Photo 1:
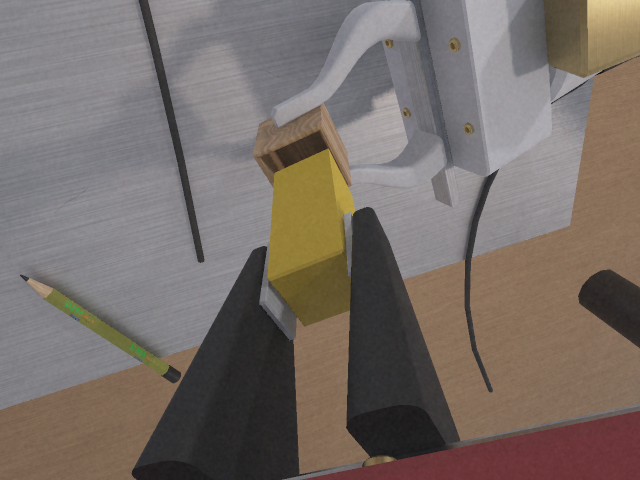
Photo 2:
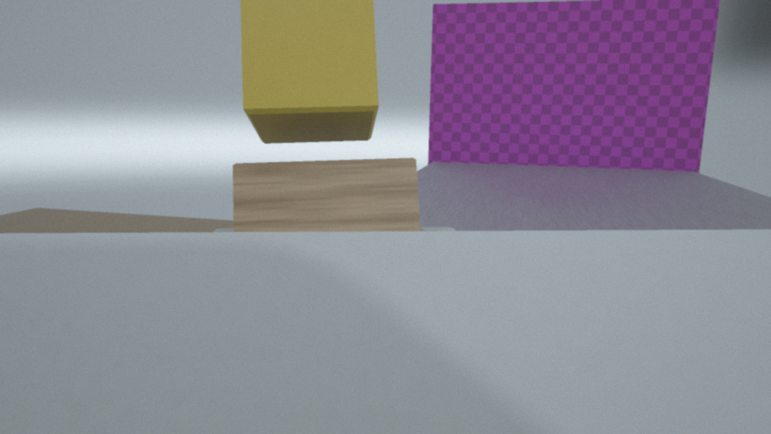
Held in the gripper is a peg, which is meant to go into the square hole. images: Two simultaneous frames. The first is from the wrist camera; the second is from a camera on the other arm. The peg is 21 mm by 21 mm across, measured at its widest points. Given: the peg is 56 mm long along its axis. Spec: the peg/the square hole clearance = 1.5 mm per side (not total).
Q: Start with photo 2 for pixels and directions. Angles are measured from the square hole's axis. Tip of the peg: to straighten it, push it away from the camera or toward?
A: Toward
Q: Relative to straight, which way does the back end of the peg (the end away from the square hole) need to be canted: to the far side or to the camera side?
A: Far side
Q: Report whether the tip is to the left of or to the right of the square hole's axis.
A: left
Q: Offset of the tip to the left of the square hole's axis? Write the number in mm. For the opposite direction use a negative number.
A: 2
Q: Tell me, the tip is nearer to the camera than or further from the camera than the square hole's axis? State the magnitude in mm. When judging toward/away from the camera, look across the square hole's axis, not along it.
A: nearer, 3 mm
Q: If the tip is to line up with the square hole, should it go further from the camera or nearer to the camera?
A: further
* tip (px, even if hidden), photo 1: (314, 183)
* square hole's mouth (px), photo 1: (303, 171)
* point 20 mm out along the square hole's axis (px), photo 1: (303, 200)
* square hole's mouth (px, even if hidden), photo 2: (327, 178)
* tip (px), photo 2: (314, 128)
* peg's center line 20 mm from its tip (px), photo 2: (310, 18)
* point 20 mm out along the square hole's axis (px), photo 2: (323, 70)
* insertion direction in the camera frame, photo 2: [0.05, 0.99, -0.13]
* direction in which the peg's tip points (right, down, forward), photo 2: [0.05, 0.99, -0.10]
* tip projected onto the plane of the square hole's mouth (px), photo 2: (316, 174)
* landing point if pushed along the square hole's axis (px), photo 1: (313, 172)
